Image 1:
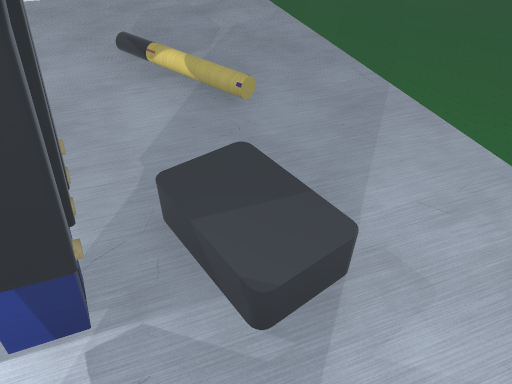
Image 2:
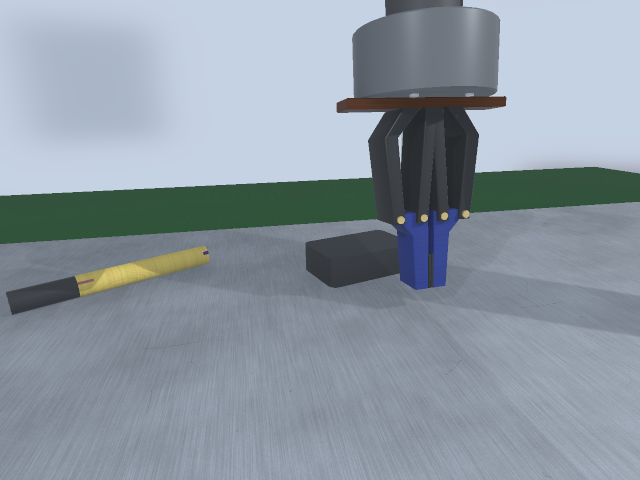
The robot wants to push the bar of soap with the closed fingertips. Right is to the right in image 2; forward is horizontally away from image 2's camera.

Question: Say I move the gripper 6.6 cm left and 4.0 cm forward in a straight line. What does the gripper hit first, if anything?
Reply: The bar of soap
